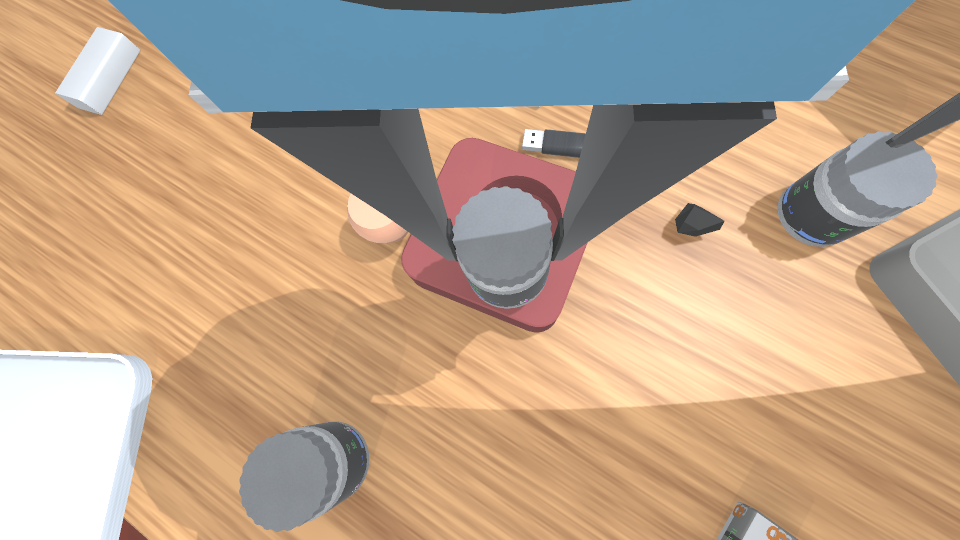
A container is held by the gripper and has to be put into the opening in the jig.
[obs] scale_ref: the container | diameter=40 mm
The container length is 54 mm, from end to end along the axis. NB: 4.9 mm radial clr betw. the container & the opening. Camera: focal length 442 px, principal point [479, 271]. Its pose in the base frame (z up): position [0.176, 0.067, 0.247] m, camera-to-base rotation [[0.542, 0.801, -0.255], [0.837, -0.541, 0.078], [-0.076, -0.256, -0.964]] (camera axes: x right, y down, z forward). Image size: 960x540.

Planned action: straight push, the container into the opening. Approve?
Not yet. Shift the container 4.4 mm right and 31.8 mm away from the camera. Then push it straight in.

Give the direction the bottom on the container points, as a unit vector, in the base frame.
[0.02, 0.02, -1.00]

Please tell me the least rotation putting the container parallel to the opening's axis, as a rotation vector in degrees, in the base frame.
[-1, 1, 0]
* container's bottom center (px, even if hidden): [507, 269]
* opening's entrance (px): [515, 217]
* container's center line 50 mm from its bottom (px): [502, 235]
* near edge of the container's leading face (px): [508, 305]
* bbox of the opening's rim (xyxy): [469, 175, 562, 262]
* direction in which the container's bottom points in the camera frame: [0.10, 0.26, 0.96]
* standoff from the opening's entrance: 11.2 mm
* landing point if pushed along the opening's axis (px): [508, 275]
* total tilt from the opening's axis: 2°
